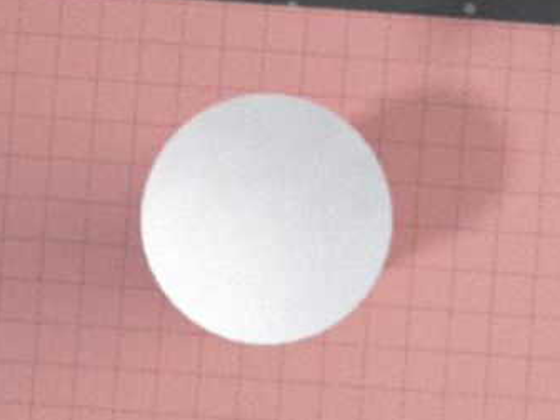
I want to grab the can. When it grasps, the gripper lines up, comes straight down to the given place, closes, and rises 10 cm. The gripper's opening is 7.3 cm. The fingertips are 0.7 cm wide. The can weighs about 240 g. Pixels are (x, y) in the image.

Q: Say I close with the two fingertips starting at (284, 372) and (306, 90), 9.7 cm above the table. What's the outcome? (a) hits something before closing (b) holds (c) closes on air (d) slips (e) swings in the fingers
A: b
